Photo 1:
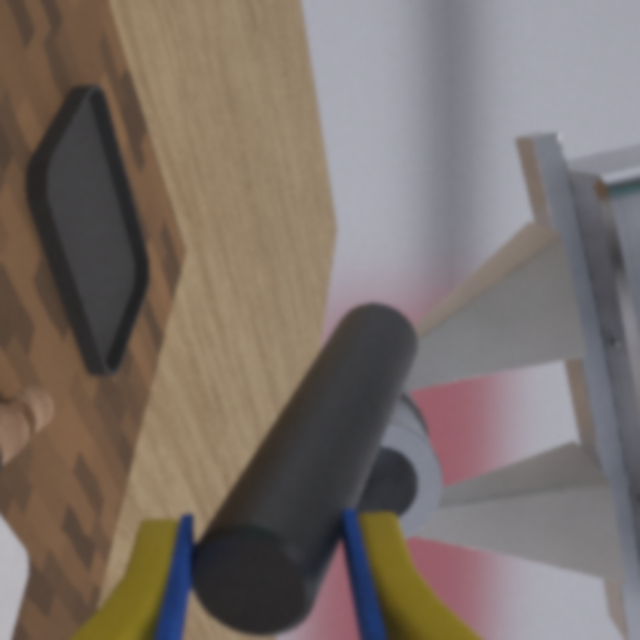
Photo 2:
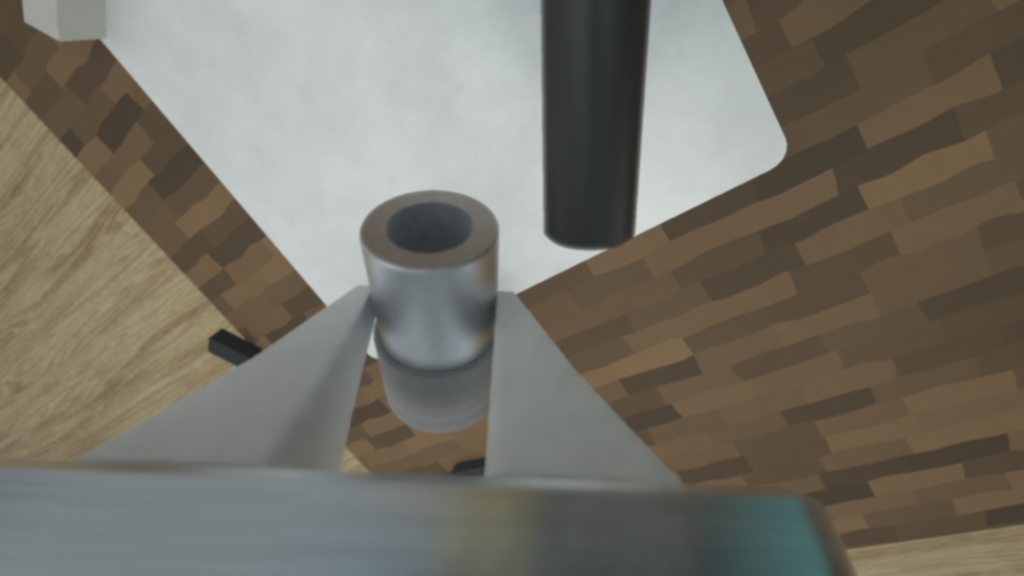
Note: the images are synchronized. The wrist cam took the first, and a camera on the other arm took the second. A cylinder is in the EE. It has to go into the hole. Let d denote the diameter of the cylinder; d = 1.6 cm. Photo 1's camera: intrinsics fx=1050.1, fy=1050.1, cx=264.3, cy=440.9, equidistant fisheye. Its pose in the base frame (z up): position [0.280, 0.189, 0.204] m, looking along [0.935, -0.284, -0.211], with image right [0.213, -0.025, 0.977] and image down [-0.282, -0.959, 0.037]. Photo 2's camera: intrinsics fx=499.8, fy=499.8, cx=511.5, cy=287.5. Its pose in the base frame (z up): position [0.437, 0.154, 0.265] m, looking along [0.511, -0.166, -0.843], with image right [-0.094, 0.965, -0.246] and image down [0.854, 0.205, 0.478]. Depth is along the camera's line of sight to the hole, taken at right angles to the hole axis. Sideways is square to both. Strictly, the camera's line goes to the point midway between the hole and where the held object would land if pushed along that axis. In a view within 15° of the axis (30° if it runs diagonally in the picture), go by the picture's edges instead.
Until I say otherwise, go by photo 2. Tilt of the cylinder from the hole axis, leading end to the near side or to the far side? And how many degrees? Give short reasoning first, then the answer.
If it were straight, the cylinder would be seen about 54° from end-on
It's seen about 71° from end-on
Its rear end leans 71 - 54 = 17° to the far side, so its leading end points to the near side
=> 17° to the near side

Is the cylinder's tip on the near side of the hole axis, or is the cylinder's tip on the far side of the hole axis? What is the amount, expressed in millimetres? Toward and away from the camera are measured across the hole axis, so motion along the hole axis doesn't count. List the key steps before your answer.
Photo 2: leading end at (588, 236), hole at (430, 226)
Photo 1: leading end at (376, 341), hole at (377, 485)
Let g be the gap along the axis, d the offset away from photo 2's camera, and s the offset to the right in photo 2
s ≈ 29.4 mm
In photo 2 it looks -3.7 mm out along the axis: 0.81 g + 0.57 d - 0.11 s = -3.7
In photo 1 it looks 8.2 mm across the axis (right is positive): -1.0 d + 0.05 s = 8.2
Solving: g = 4.2 mm, d = -6.7 mm
=> 6.7 mm to the near side

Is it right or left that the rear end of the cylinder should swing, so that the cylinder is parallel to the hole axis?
right

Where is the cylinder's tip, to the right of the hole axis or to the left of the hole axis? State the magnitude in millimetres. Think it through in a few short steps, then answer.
Leading end at (588, 236), hole at (430, 226)
Gap along the axis ≈ 4.1 mm
Pushed straight in, it lands at (585, 254)
Its miss has a component of 156.2 px right
Scale that way ≈ 5.31 px/mm
Offset = 156.2 / 5.31 = 29.4 mm
=> 29.4 mm right
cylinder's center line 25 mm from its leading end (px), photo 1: (350, 391)
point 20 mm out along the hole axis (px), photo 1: (388, 521)
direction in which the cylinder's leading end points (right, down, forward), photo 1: [0.27, -0.42, 0.87]
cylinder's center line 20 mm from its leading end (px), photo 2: (591, 118)
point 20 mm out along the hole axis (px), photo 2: (421, 127)
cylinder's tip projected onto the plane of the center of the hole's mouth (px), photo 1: (374, 337)

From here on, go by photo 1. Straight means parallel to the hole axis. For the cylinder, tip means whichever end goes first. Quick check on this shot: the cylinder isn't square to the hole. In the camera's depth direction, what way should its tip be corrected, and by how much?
Away from the camera, 3°

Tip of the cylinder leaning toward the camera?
Yes
